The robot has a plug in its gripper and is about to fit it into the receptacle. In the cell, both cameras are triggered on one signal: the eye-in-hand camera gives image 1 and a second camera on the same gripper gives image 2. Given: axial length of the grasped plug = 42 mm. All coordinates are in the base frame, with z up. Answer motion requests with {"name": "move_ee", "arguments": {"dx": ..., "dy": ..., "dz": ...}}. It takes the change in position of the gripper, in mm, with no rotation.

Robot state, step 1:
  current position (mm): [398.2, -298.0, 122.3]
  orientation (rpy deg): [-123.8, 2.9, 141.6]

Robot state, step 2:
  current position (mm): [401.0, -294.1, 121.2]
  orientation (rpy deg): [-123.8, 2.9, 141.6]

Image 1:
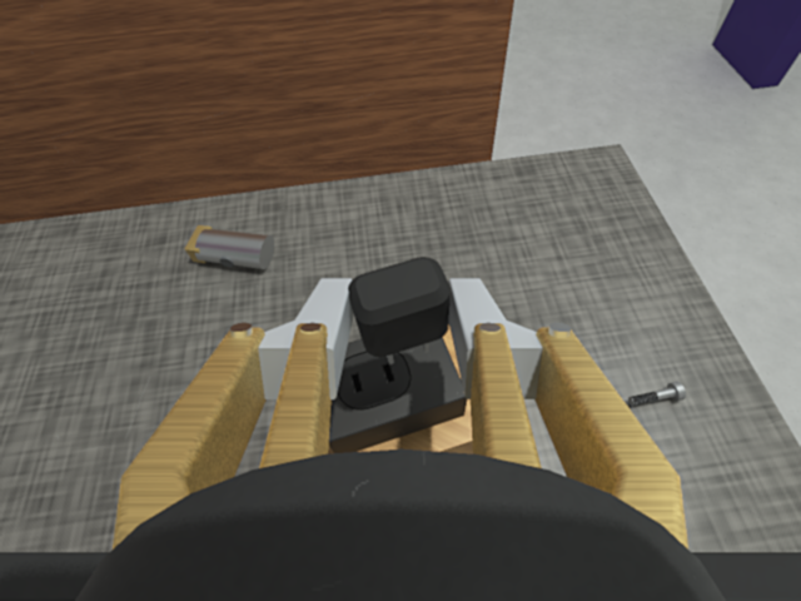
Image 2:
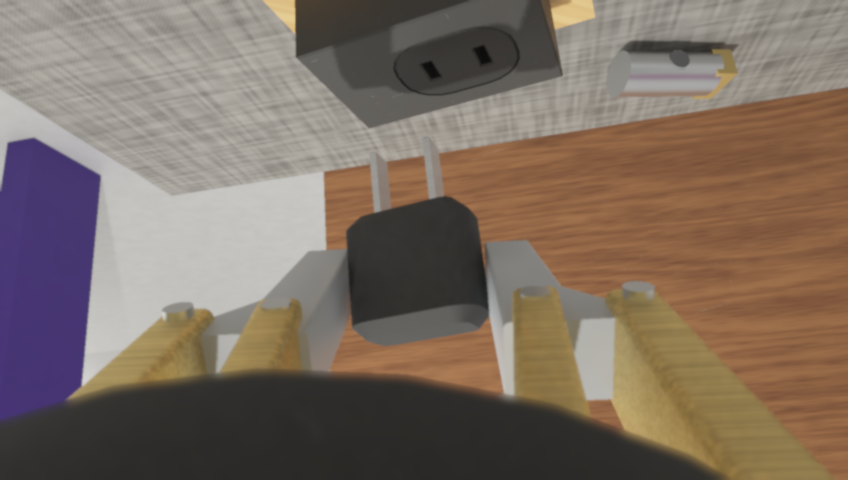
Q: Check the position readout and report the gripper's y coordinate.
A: -294.1

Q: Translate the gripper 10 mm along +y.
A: {"name": "move_ee", "arguments": {"dx": 0.0, "dy": 10.0, "dz": 0.0}}

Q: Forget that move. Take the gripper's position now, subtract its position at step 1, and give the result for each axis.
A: [2.8, 3.9, -1.1]
